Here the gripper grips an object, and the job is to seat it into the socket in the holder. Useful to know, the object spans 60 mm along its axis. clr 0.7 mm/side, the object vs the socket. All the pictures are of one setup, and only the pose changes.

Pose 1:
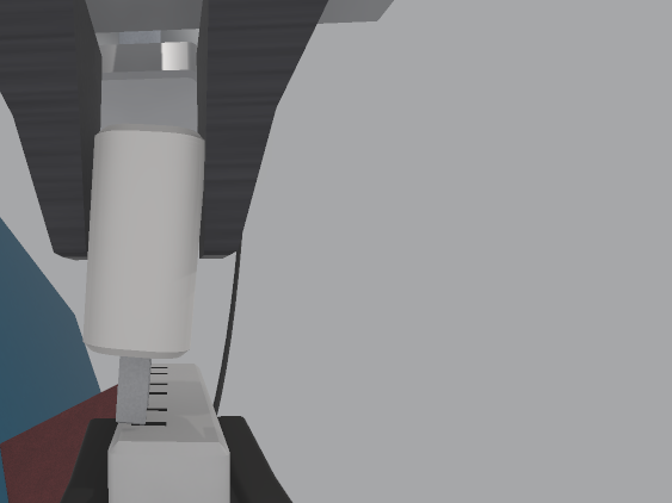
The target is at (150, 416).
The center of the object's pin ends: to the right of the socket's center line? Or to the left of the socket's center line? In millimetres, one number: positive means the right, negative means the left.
-4
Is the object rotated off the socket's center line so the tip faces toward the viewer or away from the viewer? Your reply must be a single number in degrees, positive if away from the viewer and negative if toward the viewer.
+2
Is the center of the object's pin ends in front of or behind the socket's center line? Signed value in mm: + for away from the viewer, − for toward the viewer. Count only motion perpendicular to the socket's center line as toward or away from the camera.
-3
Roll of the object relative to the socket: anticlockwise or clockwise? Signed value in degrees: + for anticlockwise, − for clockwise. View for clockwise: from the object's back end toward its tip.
0

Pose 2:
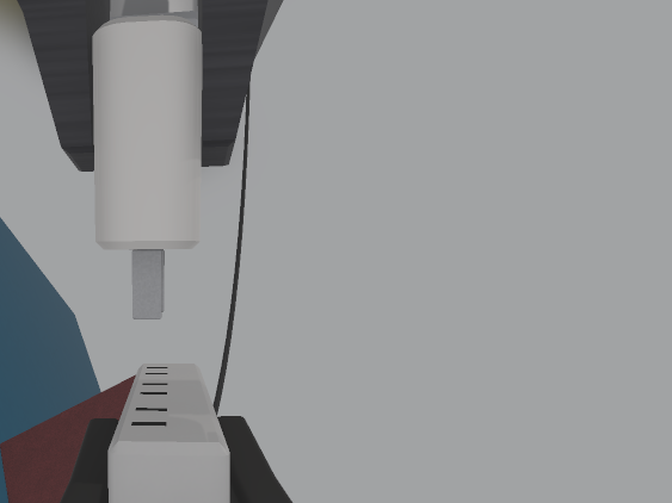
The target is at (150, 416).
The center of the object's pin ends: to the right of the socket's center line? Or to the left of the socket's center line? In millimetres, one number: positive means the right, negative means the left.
0
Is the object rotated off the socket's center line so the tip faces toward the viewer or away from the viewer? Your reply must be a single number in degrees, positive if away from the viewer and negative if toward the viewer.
+4
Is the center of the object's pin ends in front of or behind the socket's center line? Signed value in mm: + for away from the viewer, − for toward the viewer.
+2
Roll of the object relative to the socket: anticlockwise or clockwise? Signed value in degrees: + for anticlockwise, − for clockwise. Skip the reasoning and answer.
-2

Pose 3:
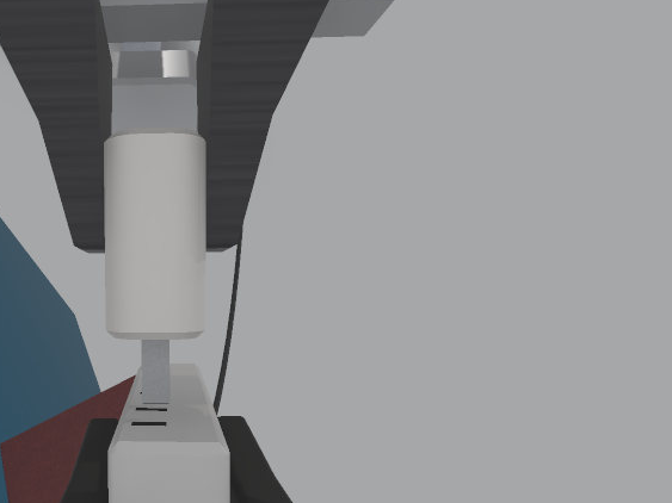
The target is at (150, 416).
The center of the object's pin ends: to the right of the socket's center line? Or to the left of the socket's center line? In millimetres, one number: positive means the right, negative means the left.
+1
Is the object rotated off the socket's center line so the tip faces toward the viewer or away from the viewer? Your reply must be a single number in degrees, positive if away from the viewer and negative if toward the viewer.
0
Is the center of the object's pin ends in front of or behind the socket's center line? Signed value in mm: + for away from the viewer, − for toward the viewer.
+5
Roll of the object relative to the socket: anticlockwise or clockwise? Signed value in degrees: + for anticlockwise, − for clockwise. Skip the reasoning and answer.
+2

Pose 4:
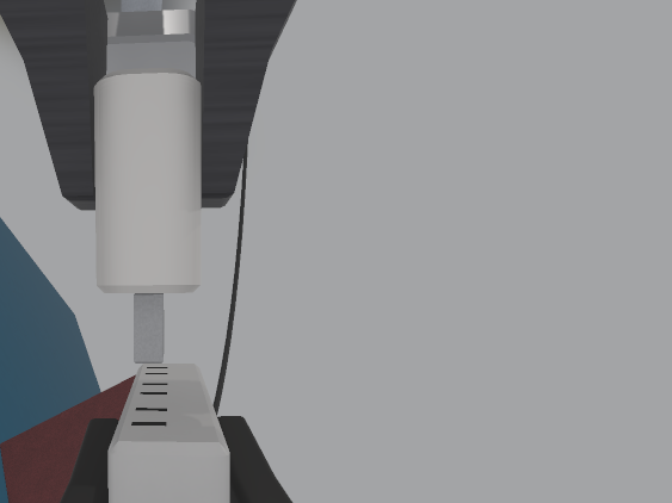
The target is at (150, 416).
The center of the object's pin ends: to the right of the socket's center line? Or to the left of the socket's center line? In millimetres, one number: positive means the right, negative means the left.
0
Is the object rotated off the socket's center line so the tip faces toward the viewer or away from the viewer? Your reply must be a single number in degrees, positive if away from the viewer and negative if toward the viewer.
0
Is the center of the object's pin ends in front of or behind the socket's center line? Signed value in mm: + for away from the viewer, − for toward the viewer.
0
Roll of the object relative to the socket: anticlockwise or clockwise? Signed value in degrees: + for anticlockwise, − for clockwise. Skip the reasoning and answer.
0

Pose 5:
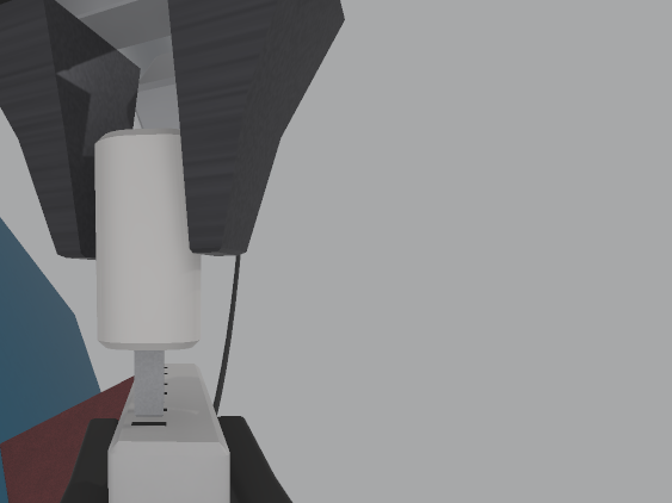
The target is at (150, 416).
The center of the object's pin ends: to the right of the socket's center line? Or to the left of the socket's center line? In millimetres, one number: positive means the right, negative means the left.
0
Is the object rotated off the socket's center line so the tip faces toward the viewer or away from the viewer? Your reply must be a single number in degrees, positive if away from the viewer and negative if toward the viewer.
0
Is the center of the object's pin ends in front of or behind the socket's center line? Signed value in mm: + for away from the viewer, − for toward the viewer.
0
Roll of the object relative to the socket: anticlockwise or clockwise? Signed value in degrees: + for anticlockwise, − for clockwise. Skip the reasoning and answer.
0

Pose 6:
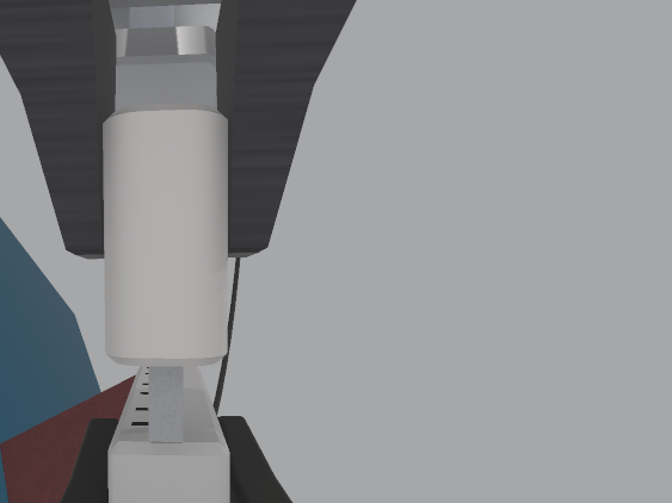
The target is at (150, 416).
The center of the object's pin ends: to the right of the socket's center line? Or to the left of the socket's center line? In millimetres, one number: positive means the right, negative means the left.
+3
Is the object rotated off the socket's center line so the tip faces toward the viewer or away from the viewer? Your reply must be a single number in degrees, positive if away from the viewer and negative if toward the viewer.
0
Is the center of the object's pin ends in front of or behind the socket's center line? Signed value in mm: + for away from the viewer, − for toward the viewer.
-16
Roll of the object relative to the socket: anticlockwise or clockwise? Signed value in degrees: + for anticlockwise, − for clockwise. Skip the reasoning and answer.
0
